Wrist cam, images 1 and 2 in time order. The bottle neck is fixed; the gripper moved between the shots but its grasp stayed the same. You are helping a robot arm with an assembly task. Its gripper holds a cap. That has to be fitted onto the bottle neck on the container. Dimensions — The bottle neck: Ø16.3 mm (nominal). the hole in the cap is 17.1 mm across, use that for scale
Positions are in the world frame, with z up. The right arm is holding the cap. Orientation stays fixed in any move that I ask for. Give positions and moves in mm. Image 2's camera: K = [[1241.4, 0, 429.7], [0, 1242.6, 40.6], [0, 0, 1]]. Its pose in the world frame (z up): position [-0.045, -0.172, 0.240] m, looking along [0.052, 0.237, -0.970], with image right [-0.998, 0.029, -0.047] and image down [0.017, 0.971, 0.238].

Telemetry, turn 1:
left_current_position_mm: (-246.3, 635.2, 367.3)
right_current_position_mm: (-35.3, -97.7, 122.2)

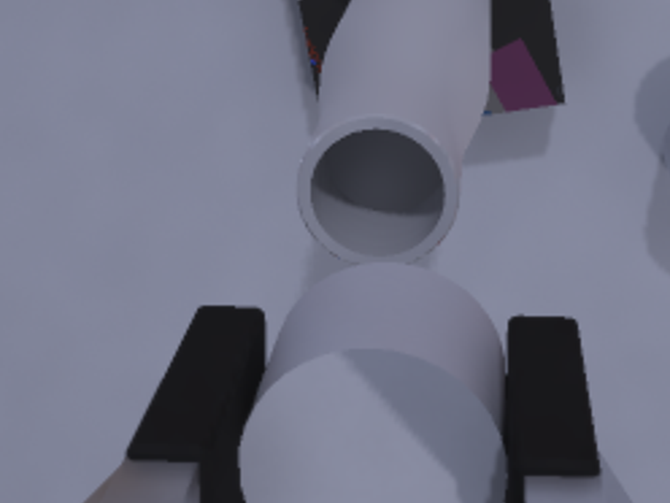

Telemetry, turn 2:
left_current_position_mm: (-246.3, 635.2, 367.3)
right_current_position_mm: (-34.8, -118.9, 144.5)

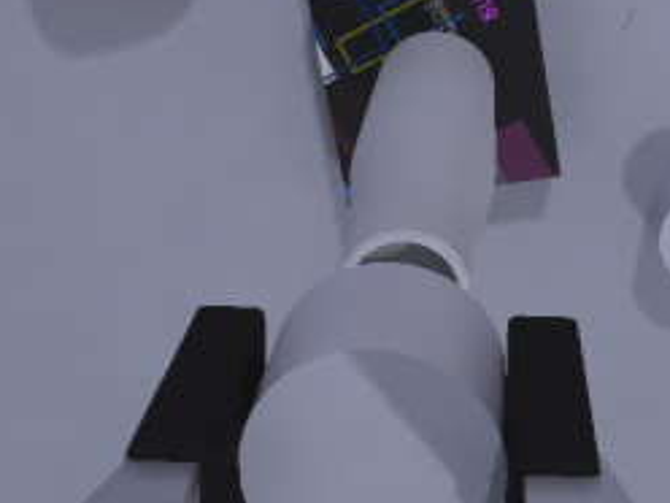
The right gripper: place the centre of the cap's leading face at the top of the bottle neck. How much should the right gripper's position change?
(1.6, 11.0, -38.3)
